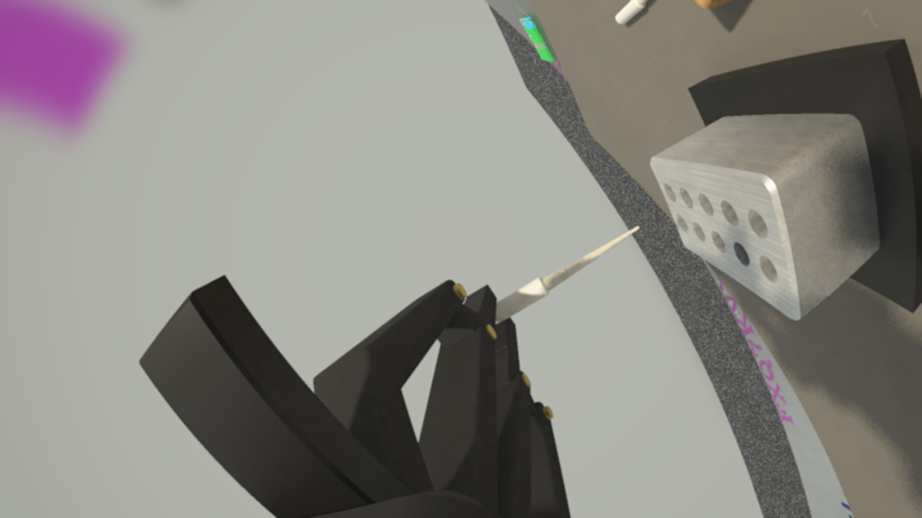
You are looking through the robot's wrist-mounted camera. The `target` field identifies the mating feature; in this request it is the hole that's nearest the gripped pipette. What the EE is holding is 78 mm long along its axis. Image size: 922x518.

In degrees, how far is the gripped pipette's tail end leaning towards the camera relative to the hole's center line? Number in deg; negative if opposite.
-1
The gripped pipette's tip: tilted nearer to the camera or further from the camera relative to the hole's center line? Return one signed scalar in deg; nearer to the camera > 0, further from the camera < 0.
1
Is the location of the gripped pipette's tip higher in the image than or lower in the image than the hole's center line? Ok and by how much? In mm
0.2 mm lower
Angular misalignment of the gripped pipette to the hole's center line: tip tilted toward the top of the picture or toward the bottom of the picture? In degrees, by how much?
3° up
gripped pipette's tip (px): (638,227)
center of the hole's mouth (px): (686,198)
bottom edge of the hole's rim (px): (692,208)
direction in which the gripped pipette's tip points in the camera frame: [0.82, -0.52, -0.24]
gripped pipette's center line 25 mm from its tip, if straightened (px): (582,258)
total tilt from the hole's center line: 3°
